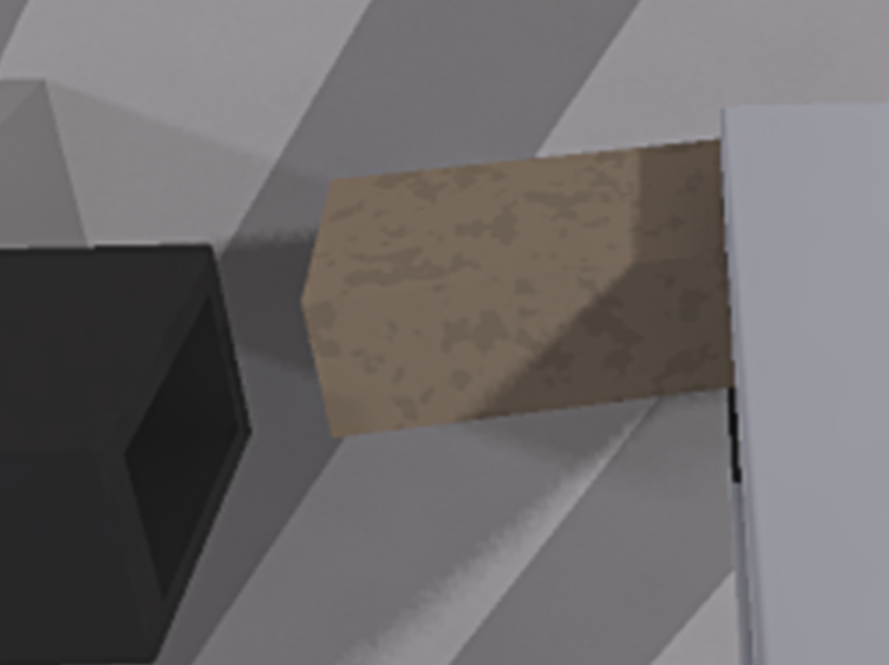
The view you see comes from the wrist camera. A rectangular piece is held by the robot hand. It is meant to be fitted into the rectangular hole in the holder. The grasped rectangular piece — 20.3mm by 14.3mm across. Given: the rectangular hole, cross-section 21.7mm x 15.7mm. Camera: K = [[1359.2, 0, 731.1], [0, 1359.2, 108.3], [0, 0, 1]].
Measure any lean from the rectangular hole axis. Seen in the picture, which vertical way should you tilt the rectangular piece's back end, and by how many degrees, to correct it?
Down, 5°
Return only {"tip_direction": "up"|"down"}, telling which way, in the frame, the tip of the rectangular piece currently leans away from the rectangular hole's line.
{"tip_direction": "down"}
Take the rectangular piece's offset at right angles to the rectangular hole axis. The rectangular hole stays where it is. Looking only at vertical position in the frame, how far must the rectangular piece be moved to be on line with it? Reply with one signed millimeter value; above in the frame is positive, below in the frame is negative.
-11.5 mm
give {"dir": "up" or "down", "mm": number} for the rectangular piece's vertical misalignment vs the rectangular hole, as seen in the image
{"dir": "up", "mm": 11.5}
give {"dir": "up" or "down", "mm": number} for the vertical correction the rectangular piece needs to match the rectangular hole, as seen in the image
{"dir": "down", "mm": 11.5}
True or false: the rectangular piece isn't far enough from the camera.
False
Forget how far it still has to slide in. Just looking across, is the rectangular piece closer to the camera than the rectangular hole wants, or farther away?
farther away
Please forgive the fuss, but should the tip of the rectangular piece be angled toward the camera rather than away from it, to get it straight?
No
